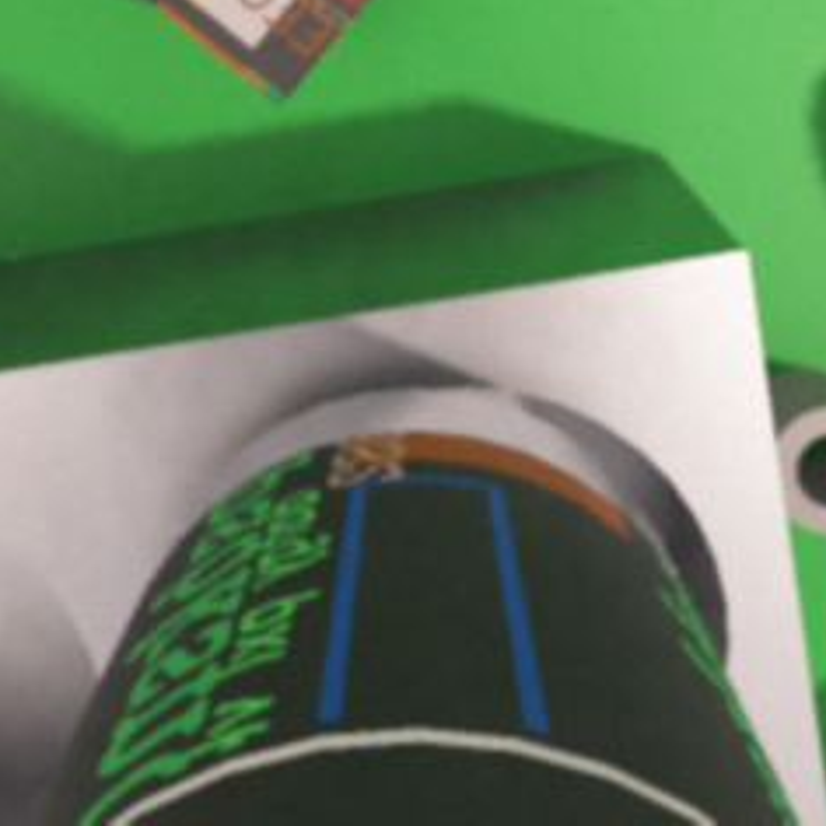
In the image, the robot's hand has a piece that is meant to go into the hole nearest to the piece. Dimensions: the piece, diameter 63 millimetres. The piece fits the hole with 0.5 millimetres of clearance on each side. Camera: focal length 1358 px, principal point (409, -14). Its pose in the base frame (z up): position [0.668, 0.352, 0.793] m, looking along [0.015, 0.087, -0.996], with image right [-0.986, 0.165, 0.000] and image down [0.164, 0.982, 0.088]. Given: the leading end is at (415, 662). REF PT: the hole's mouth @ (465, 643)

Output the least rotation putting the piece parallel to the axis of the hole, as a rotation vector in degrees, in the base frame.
[-7, 1, 0]
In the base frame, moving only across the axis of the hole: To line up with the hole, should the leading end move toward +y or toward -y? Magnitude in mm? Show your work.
Move to the right ≈ 6.0 mm, along [-0.99, 0.13, 0.00]
Move away from the viewer ≈ 3.2 mm, along [0.13, 0.99, 0.00]
y: 6.0 × 0.13 + 3.2 × 0.99 = 3.9 mm
Final answer: 3.9 mm +y
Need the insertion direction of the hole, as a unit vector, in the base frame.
[0.00, 0.00, -1.00]
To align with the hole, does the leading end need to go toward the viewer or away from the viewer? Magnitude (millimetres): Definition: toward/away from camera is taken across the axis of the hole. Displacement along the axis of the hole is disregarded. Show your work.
Leading end at (415, 662), hole at (465, 643)
Gap along the axis ≈ 8.7 mm
Pushed straight in, it lands at (414, 620)
Its miss has a component of 25.1 px toward the viewer
Scale that way ≈ 7.88 px/mm
Offset = 25.1 / 7.88 = 3.2 mm
Final answer: 3.2 mm away
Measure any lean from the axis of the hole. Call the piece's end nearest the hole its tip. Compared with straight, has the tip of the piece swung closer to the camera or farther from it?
farther
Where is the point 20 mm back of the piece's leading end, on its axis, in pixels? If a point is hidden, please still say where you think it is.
(414, 753)
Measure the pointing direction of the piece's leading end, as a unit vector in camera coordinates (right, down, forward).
[0.01, 0.04, 1.00]
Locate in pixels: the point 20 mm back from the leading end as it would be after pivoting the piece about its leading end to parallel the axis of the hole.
(415, 779)
